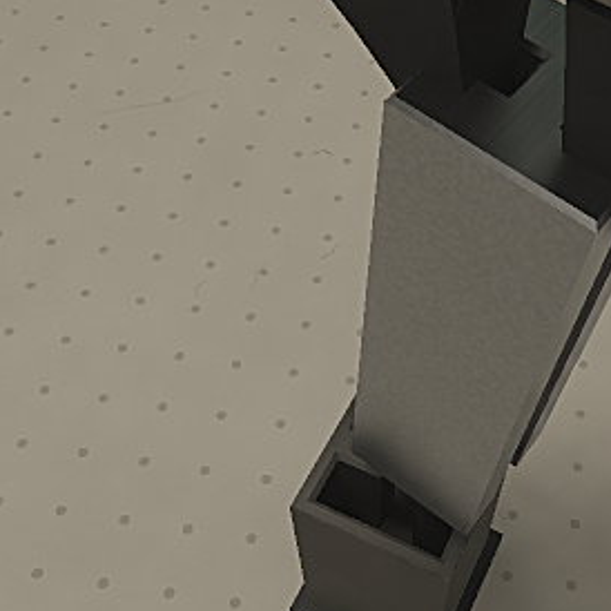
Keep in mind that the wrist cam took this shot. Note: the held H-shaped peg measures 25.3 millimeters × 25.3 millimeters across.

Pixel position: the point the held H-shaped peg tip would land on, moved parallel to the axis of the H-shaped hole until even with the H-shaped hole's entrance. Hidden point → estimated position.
(445, 460)

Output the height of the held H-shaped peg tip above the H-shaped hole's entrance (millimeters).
7.4 mm

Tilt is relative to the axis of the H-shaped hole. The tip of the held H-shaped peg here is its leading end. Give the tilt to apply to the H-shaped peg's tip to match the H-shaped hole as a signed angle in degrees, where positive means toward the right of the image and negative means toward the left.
+4°

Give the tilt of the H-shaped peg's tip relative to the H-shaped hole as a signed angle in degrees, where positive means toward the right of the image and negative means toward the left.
-4°

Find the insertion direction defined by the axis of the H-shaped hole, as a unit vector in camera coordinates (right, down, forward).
[-0.07, 0.55, 0.83]

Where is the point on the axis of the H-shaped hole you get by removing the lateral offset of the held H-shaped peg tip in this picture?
(408, 452)

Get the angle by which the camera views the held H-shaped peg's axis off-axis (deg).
25°

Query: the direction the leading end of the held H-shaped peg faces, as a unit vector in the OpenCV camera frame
[-0.13, 0.52, 0.84]

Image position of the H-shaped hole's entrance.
(407, 468)

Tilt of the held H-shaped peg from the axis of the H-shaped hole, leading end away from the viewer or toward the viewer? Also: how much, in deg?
Away, 1°

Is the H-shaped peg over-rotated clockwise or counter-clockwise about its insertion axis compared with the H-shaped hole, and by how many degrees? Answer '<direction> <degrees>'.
clockwise 11

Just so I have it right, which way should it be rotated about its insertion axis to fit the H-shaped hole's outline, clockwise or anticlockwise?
Anticlockwise

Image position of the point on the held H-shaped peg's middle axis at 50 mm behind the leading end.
(492, 297)

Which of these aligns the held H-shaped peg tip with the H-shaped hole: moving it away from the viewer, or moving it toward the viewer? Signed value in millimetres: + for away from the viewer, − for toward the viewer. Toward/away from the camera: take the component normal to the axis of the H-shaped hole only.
-2.6

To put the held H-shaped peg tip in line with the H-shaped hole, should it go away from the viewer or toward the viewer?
Toward

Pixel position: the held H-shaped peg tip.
(447, 443)
